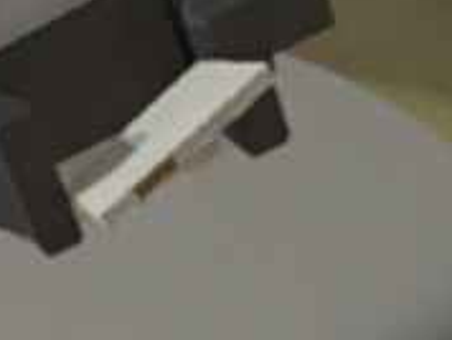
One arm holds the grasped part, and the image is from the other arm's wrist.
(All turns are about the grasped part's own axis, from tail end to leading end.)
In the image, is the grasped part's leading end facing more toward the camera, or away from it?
Toward
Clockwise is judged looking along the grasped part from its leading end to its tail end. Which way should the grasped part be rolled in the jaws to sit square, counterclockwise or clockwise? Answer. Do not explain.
Clockwise
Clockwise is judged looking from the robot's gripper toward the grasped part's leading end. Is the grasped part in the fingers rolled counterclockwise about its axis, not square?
No
